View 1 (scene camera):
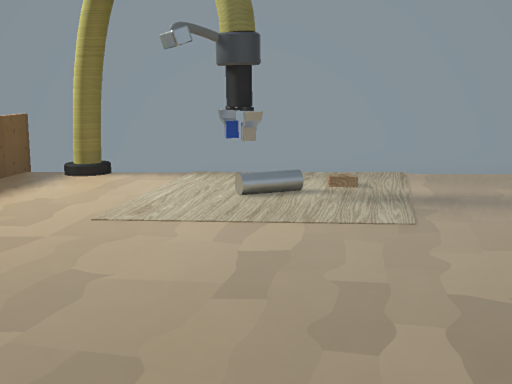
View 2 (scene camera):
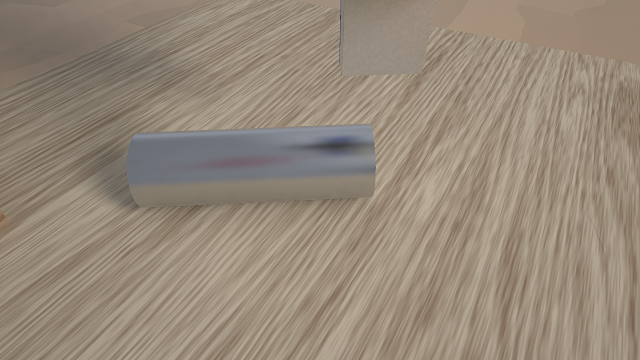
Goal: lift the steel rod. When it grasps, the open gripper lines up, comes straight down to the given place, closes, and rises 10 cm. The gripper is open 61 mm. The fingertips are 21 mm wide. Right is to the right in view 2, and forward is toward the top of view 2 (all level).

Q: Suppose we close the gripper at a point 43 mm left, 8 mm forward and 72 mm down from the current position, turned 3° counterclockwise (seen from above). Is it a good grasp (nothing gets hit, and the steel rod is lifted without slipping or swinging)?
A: Yes.
